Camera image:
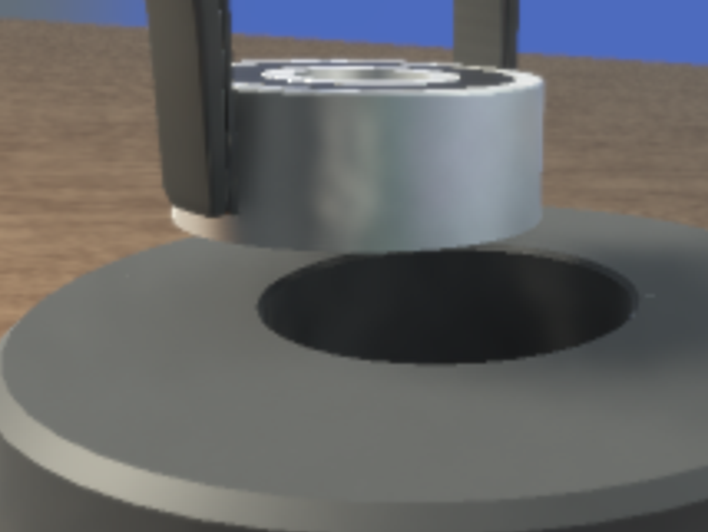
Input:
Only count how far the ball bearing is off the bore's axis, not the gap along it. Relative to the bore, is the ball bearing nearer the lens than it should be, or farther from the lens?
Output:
Farther
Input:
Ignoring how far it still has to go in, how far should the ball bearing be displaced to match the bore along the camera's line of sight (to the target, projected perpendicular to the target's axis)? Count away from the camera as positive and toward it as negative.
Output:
-3.2 mm
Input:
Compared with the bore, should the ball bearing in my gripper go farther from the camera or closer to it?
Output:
It should go closer to the camera.
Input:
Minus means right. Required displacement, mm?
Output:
-9.9 mm
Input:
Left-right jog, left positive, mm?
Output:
-9.9 mm
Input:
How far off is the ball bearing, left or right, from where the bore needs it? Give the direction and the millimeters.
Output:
9.9 mm left
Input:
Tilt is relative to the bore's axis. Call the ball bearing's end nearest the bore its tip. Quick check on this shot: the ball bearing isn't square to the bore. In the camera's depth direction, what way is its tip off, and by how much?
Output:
Toward the camera, 4°
